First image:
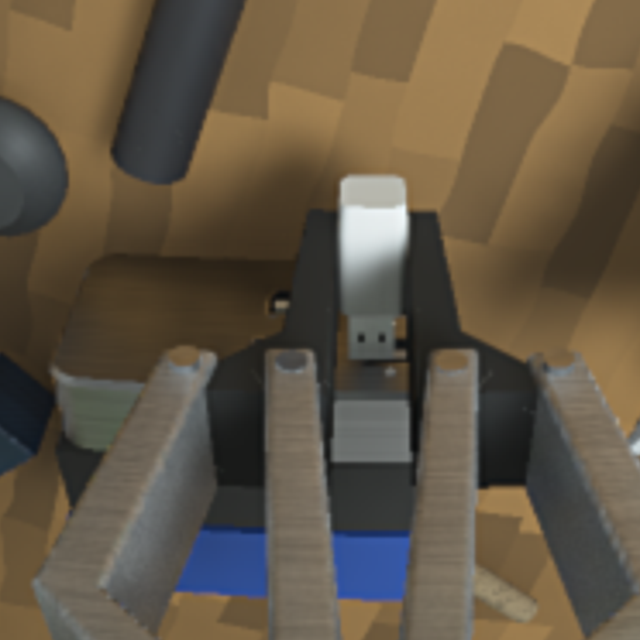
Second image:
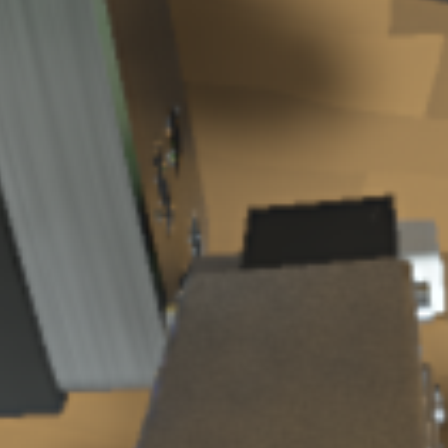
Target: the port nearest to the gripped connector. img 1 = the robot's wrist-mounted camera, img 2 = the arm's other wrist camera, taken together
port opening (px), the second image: (186, 301)
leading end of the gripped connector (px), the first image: (371, 347)
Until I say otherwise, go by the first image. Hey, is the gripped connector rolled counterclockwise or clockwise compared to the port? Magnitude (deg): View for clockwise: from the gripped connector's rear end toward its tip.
Can't tell exactly from this view: probably between 25° clockwise and 5° counterclockwise. A closer look or another angle would help.
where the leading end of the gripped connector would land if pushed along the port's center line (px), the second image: (181, 286)
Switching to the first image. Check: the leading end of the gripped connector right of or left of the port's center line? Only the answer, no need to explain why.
left
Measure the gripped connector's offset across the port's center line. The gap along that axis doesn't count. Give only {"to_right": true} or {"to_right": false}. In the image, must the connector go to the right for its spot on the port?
{"to_right": true}
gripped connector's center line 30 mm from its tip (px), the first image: (372, 218)
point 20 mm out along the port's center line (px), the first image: (391, 268)
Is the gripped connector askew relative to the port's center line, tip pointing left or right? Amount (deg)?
0°
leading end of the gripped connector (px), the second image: (193, 285)
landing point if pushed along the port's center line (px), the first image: (371, 354)
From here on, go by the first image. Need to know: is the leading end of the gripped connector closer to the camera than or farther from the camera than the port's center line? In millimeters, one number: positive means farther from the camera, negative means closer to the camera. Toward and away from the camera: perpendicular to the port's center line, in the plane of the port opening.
-1.2
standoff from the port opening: 1.6 mm
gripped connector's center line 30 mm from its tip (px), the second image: (400, 269)
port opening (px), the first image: (390, 350)
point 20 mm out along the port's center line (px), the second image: (322, 291)
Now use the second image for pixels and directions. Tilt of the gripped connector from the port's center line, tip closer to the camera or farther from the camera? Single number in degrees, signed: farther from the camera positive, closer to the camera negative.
0
